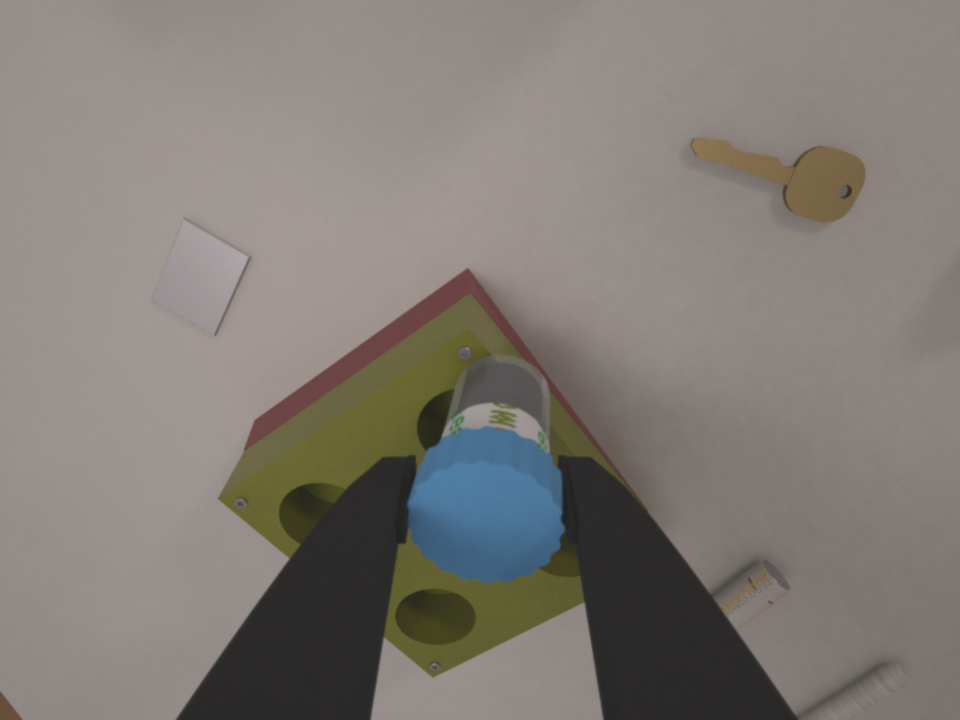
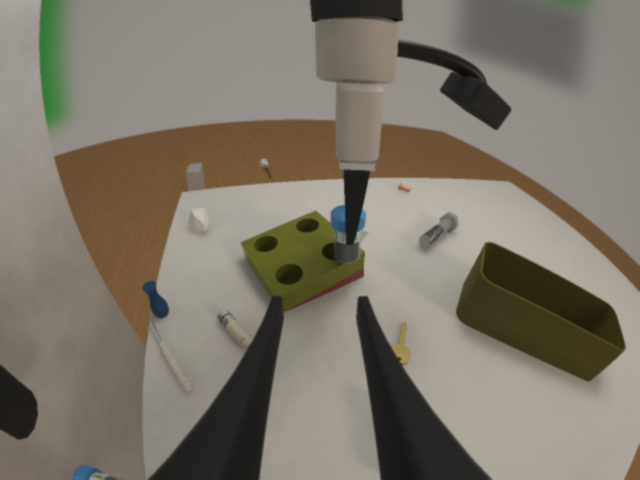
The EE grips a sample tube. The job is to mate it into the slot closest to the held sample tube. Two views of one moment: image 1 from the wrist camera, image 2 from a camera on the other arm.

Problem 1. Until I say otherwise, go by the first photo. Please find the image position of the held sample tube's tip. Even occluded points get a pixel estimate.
(502, 395)
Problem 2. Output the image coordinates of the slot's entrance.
(465, 429)
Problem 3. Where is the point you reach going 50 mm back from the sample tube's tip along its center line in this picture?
(486, 511)
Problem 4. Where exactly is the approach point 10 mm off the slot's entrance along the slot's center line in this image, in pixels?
(464, 449)
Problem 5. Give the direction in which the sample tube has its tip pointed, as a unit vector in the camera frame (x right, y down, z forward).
[0.09, -0.47, 0.88]
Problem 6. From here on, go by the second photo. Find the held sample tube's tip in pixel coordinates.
(347, 256)
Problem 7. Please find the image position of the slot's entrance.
(334, 251)
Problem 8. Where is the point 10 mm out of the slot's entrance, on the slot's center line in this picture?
(334, 244)
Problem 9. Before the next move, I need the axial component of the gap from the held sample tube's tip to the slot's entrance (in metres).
0.0025 m
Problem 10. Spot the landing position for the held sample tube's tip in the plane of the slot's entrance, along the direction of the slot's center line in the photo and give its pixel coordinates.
(347, 258)
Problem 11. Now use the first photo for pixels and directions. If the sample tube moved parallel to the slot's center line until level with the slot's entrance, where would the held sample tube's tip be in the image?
(502, 390)
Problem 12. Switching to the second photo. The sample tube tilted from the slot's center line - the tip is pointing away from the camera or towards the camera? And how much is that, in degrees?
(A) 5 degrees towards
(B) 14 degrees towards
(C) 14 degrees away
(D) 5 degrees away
A
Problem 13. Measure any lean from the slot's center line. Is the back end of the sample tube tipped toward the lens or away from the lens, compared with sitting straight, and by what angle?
Away from the lens, 5°
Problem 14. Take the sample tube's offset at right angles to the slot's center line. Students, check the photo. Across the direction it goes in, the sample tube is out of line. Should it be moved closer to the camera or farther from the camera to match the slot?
Farther
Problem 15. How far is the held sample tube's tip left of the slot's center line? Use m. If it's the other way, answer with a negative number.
-0.0139
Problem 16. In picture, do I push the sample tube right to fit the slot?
No
